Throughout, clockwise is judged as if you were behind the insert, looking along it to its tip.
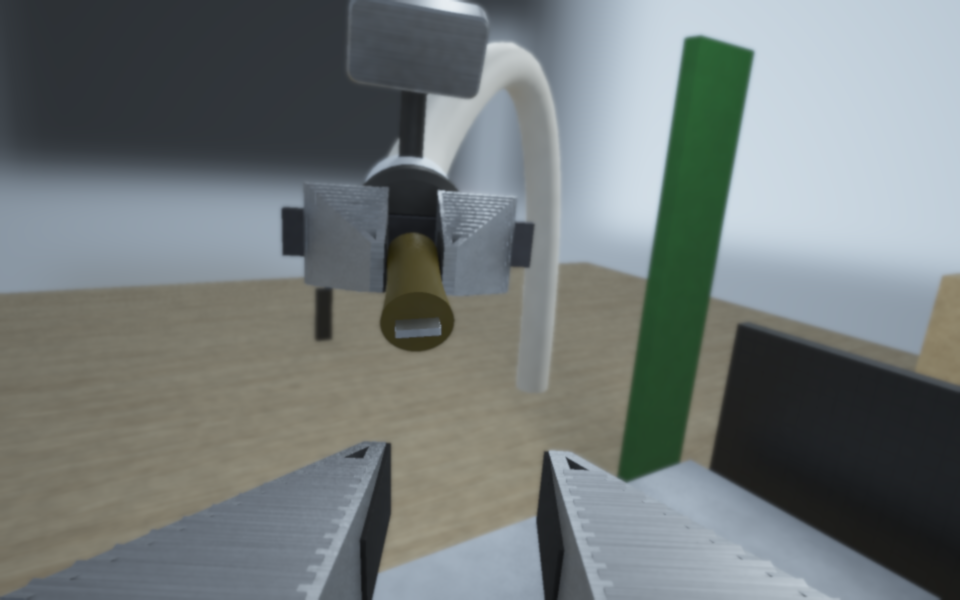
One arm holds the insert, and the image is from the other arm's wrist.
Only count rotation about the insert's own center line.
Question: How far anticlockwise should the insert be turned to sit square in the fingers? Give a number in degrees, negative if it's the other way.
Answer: +6
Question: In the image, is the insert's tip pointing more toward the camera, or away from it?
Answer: toward
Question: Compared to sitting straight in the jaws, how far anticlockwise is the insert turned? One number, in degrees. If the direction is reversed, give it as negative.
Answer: -6
